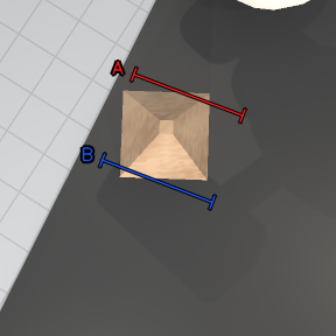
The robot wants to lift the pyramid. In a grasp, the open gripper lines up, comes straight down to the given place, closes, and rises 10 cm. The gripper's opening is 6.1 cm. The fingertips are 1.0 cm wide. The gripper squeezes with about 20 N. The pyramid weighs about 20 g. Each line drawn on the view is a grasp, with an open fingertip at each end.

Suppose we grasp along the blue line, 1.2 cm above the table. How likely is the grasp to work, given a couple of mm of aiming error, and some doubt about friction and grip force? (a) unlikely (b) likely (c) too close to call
a
